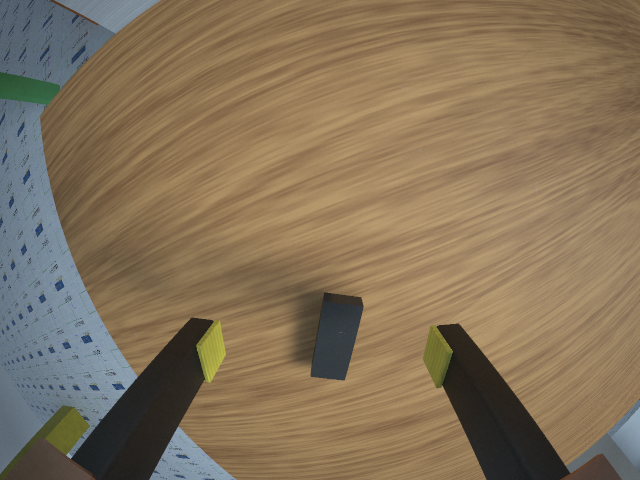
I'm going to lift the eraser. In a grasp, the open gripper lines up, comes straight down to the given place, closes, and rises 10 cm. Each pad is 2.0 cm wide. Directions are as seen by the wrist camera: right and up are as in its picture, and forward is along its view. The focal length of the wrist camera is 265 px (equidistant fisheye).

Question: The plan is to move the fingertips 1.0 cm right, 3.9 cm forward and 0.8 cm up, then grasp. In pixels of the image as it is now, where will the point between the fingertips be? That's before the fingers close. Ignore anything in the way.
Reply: (341, 307)

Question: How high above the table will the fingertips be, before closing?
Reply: 0.7 cm

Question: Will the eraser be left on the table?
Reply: No.

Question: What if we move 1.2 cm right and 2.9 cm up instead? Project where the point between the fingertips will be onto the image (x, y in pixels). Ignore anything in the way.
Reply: (352, 283)

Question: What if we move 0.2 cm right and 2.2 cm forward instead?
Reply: (327, 329)

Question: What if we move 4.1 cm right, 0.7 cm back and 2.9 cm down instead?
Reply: (409, 400)

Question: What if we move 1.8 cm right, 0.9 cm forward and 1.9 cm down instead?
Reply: (359, 370)

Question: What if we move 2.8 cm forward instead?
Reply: (323, 326)

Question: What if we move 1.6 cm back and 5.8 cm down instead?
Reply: (324, 459)

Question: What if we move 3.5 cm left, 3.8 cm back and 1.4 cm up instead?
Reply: (216, 344)
